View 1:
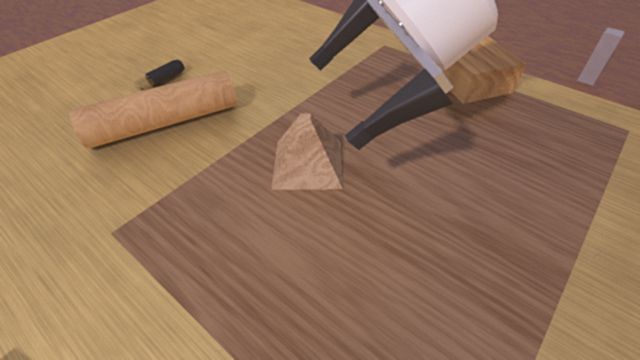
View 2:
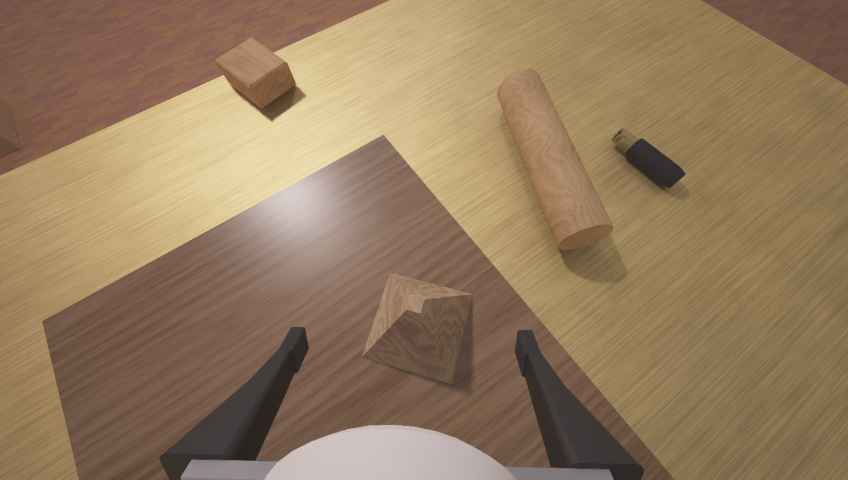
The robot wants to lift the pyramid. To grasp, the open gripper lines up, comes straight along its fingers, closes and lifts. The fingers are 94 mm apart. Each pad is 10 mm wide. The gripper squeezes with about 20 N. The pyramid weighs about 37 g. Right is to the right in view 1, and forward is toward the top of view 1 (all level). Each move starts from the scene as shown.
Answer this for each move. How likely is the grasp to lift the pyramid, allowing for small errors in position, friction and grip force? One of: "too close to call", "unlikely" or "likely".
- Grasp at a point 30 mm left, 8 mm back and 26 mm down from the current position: too close to call
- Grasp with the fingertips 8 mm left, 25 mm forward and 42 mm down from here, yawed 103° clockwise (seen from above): unlikely
